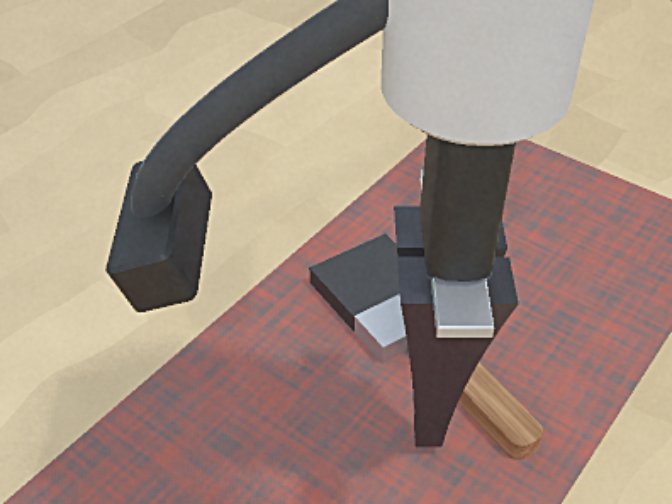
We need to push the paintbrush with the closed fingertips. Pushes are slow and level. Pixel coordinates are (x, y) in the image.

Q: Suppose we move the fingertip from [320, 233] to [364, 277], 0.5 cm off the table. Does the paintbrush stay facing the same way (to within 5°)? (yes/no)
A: yes
